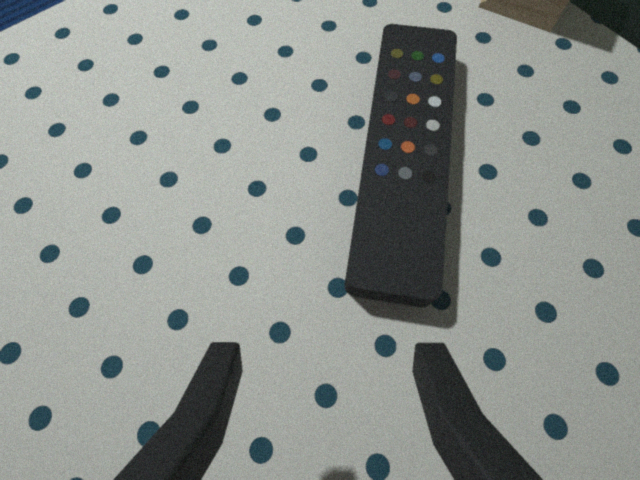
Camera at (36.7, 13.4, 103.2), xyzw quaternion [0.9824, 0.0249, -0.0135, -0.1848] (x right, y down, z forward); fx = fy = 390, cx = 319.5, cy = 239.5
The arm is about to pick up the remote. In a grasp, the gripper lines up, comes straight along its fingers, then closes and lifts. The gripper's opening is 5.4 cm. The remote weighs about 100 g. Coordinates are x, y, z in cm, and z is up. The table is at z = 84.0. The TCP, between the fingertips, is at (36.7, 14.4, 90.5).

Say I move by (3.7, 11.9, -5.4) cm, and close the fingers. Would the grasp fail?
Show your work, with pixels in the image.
Open fingertips: (355, 145) and (454, 144)
Their height above the table: 1.1 cm
Way in: clear.
The fingers overlap it by 1.6 cm from their tips.
Width at the pads: 4.7 cm
Once gripped, the pads press on it about 10° from head-on.
Weight: about 100 g
Center of mass: (405, 150)
The pads can hold that.
Answer: No
